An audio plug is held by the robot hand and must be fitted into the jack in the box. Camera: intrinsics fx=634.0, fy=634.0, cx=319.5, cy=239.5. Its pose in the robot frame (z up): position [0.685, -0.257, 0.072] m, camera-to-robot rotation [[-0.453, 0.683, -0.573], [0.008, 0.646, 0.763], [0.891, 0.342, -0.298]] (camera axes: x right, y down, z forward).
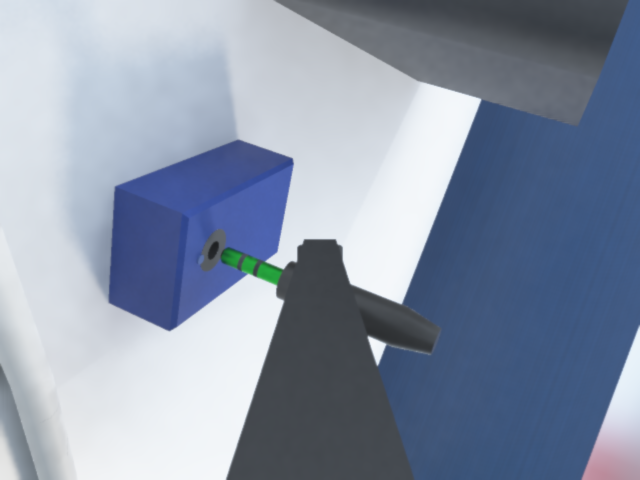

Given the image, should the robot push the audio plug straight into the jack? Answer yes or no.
Yes. It's lined up and straight, so push it straight in.
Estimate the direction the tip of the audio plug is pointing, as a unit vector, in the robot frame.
[0.00, 0.00, -1.00]
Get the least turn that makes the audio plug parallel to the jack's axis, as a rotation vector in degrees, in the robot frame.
[0, 0, 0]
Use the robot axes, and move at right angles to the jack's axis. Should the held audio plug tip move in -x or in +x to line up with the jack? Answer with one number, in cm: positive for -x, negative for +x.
0.00
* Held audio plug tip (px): (223, 254)
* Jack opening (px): (213, 250)
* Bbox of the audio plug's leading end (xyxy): [220, 248, 227, 260]
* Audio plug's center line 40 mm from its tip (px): (413, 332)
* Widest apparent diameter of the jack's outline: 20 px
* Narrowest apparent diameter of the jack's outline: 9 px
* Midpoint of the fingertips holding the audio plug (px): (320, 275)
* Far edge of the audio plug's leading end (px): (226, 255)
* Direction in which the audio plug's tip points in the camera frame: [-0.89, -0.34, 0.30]
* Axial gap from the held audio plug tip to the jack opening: 0.25 cm
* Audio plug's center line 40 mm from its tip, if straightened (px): (413, 332)
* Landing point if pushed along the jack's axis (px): (213, 249)
